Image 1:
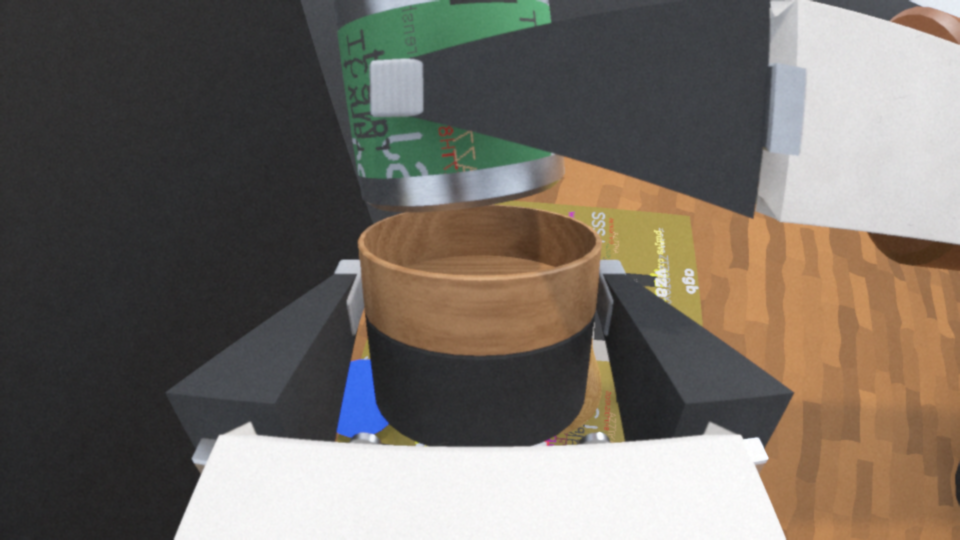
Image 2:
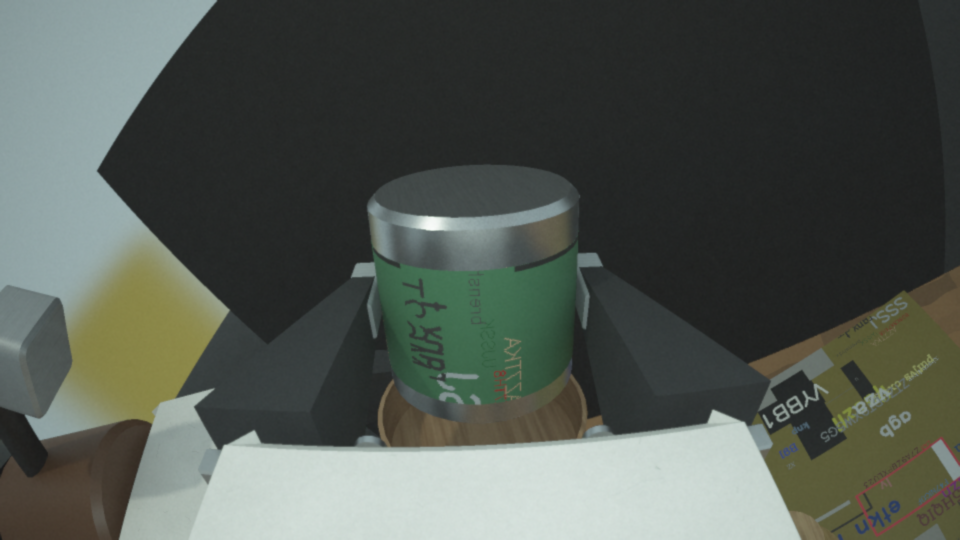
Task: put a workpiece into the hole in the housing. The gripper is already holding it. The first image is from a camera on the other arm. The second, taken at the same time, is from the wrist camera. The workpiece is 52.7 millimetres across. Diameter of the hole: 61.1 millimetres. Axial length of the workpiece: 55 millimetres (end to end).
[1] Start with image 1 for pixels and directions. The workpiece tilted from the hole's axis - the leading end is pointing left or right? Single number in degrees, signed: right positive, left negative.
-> 6.5
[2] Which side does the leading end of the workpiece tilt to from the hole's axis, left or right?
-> right
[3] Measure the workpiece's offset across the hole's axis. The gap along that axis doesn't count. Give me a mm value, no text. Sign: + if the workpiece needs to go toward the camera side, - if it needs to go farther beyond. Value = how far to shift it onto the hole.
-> 1.3
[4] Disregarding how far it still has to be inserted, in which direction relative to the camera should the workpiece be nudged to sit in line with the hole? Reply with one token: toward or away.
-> toward
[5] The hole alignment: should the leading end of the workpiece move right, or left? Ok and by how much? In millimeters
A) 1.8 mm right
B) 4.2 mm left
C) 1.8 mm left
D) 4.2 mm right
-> D
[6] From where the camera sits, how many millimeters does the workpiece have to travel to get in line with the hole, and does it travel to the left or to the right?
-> 4.2 mm, to the right
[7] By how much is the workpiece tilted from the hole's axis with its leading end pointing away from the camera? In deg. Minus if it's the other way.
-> -1.0
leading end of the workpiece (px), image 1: [463, 187]
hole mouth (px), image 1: [480, 232]
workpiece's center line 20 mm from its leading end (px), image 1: [454, 111]
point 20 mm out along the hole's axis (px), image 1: [480, 157]
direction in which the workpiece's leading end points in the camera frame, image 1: [0.11, 0.93, 0.34]
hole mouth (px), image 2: [482, 406]
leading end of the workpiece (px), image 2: [481, 368]
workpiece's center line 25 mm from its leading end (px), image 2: [477, 293]
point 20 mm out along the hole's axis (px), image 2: [479, 357]
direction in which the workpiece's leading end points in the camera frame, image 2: [0.04, 0.91, 0.42]
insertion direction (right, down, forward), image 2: [0.03, 0.85, 0.52]
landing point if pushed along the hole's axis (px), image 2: [483, 395]
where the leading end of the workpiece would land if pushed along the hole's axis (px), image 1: [464, 231]
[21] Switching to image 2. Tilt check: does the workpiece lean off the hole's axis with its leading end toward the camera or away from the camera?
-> toward
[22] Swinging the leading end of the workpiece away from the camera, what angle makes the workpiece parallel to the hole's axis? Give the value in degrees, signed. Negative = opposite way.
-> 6.5
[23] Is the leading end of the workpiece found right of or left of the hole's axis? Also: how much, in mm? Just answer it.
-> 0.4 mm right
